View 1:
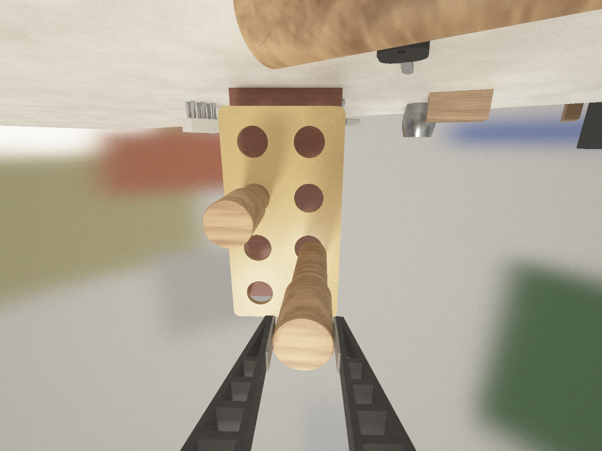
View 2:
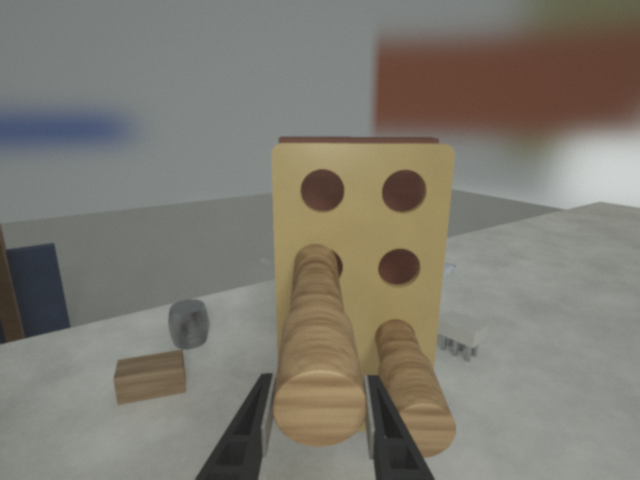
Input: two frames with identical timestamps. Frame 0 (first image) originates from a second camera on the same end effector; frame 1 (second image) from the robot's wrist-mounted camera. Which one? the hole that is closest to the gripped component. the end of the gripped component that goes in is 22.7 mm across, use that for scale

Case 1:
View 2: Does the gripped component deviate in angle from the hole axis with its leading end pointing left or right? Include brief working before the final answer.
Leading end at (315, 263)
50 mm back along its center line: (316, 309)
If it were straight, that would be at (311, 305)
The difference has a component of 5.7 px right
At about 2.39 px/mm, that's 5.7 / 2.39 = 2.4 mm
Its rear end leans asin(2.4 / 50) = 3° that way, so its leading end points left
Answer: left

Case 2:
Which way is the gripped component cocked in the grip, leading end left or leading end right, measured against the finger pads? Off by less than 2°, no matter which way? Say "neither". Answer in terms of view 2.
left

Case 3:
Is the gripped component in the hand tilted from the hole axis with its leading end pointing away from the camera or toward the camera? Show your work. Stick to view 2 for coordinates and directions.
Leading end at (315, 263)
50 mm back along its center line: (316, 309)
If it were straight, that would be at (311, 305)
The difference has a component of 3.5 px away from the camera
At about 2.17 px/mm, that's 3.5 / 2.17 = 1.6 mm
Its rear end leans asin(1.6 / 50) = 2° that way, so its leading end points toward the camera
Answer: toward

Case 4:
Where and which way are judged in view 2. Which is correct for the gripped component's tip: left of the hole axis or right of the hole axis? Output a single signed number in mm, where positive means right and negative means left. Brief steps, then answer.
Leading end at (315, 263), hole at (322, 267)
Gap along the axis ≈ 3.9 mm
Pushed straight in, it lands at (315, 261)
Its miss has a component of 6.9 px left
Scale that way ≈ 1.84 px/mm
Offset = 6.9 / 1.84 = 3.8 mm
Answer: -3.8

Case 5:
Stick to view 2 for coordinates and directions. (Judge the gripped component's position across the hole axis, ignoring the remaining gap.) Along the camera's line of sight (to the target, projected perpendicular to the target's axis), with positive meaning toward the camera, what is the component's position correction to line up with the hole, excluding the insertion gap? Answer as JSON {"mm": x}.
{"mm": -3.4}

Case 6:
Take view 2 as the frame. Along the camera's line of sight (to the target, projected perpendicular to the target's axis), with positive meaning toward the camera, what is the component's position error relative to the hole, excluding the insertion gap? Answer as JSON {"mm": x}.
{"mm": 3.4}
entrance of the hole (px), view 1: (308, 248)
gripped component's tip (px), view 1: (312, 254)
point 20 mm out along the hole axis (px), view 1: (308, 258)
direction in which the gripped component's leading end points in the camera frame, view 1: [0.07, -0.26, 0.96]
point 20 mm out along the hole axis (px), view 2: (321, 281)
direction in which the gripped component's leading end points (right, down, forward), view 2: [-0.02, -0.33, 0.94]
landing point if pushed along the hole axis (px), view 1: (312, 252)

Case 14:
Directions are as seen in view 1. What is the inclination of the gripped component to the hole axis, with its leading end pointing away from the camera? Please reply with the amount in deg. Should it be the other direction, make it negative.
2
